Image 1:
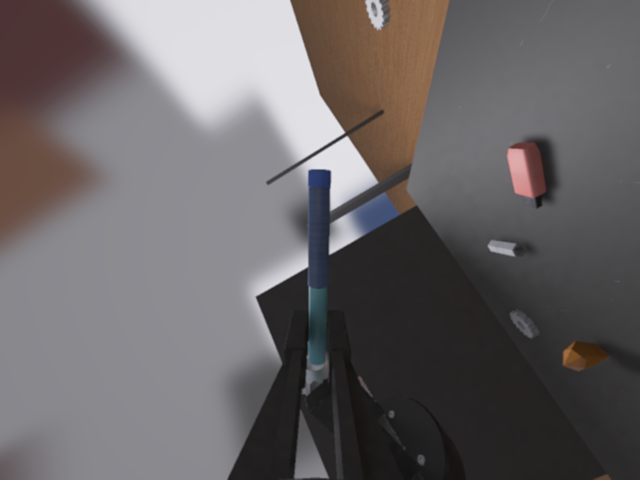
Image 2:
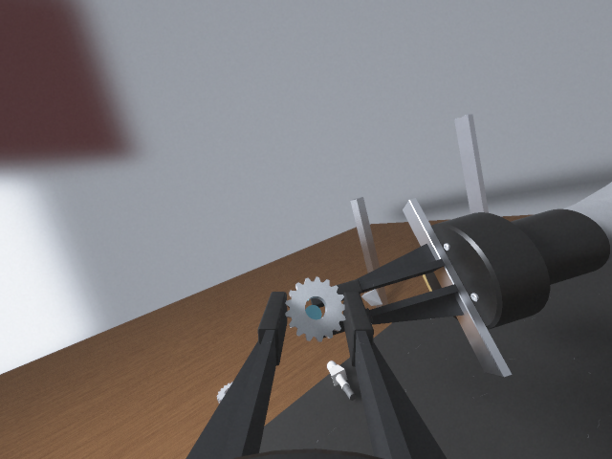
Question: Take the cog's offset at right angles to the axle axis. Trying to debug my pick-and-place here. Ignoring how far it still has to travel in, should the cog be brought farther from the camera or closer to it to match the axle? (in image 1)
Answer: Farther

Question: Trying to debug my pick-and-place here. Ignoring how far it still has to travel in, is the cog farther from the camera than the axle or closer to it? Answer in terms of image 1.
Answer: Closer

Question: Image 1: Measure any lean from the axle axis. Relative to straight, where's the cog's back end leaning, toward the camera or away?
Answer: It's leaning toward the camera.

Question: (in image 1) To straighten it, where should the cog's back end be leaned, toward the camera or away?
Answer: It should be leaned away from the camera.

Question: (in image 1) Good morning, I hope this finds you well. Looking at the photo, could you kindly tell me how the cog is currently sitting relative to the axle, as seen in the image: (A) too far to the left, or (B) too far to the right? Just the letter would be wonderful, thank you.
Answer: A

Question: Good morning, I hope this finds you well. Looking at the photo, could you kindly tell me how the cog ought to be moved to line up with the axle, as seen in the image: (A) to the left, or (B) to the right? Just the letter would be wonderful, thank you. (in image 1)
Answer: B

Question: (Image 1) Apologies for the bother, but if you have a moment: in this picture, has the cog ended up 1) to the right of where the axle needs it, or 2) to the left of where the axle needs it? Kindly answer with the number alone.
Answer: 2
